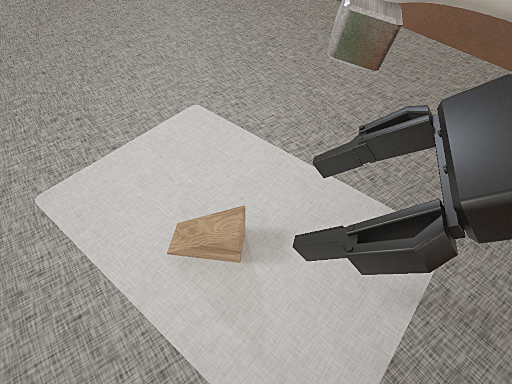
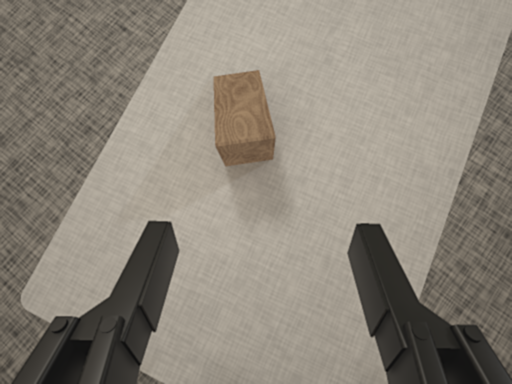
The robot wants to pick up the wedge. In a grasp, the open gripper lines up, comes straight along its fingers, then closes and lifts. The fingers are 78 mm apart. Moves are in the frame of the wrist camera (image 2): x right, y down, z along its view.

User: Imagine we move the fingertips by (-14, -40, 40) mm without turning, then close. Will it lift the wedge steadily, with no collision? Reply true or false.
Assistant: false

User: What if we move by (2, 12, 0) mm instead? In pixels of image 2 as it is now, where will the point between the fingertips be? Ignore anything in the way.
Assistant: (267, 264)

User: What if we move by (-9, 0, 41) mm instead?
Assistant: (245, 226)

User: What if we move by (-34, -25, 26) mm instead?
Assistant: (198, 183)

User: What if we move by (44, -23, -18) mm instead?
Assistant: (379, 184)

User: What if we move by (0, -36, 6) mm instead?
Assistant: (262, 157)

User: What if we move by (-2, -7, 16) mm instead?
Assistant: (257, 218)

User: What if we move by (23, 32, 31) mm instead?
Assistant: (302, 285)

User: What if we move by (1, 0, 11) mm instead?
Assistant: (264, 233)
